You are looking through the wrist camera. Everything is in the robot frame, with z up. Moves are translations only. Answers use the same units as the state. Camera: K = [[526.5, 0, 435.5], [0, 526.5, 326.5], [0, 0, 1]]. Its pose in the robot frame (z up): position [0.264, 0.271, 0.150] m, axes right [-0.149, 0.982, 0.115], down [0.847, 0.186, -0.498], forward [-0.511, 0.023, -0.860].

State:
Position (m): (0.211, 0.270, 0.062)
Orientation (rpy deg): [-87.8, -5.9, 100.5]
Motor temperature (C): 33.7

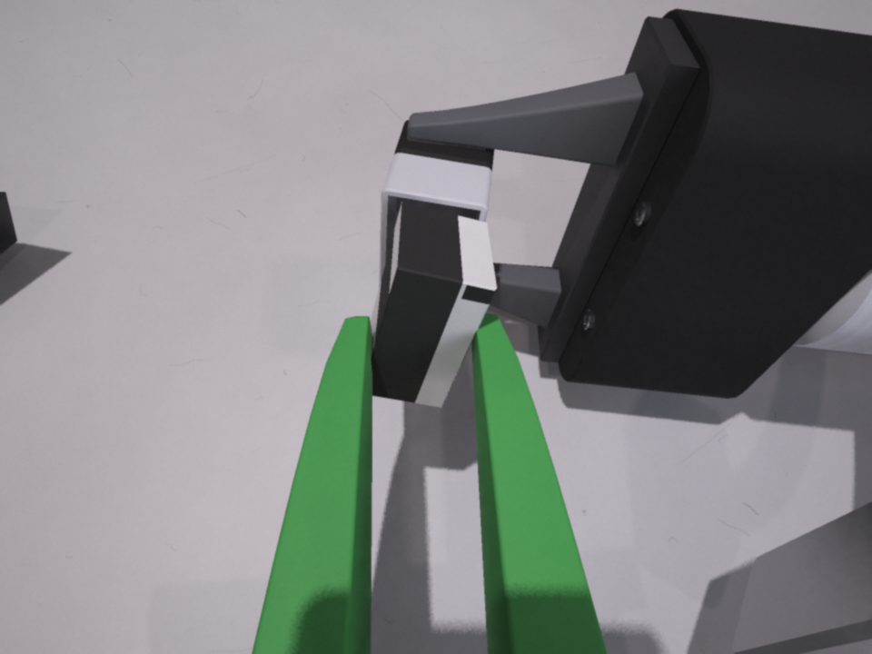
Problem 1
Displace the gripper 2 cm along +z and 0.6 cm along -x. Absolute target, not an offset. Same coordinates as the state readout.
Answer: (0.205, 0.270, 0.082)

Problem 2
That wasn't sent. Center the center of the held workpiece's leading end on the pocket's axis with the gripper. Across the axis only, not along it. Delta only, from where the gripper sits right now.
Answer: (0.000, 0.000, 0.000)

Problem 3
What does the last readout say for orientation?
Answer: [-87.8, -5.9, 100.5]
